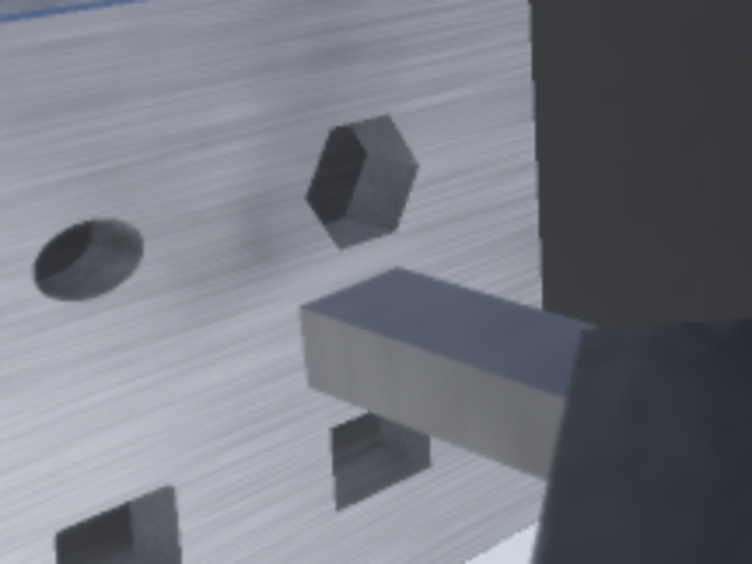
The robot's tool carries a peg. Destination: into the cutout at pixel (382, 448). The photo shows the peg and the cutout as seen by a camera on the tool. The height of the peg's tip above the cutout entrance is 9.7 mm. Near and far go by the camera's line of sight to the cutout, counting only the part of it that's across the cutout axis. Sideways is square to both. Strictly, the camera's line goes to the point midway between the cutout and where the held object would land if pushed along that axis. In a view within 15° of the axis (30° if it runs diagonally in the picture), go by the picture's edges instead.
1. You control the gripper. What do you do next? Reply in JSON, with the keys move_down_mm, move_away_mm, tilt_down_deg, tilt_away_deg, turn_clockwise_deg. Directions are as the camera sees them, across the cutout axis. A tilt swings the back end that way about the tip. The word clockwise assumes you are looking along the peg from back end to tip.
{"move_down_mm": 8.1, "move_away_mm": 17.3, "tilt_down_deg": 0, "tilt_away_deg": 0, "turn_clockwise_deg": 3}
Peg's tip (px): (350, 324)
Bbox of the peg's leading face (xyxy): [295, 265, 402, 386]
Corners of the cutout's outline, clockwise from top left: (329, 428), (426, 386), (431, 467), (335, 513)
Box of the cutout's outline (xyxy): [329, 386, 431, 513]
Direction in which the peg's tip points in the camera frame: [-0.78, -0.11, 0.62]
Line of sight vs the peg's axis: 41°
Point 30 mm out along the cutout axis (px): (646, 555)
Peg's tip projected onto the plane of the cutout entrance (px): (272, 298)
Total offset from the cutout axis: 19 mm
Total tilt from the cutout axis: 0°
